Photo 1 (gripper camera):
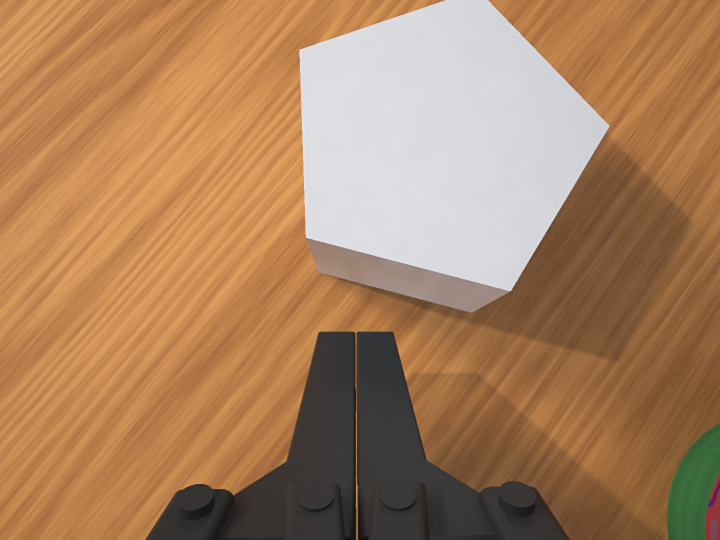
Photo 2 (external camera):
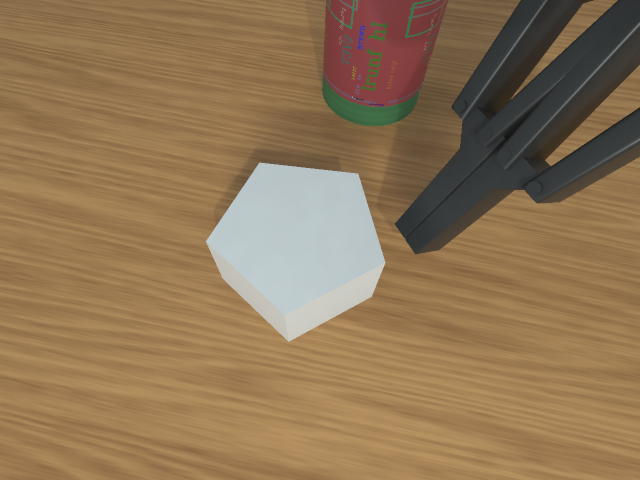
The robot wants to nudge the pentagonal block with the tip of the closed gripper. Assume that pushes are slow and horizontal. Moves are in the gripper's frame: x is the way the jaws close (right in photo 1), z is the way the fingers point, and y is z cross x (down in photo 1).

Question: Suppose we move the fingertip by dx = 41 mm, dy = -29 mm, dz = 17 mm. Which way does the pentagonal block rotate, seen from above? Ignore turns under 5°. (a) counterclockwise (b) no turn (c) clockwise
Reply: a
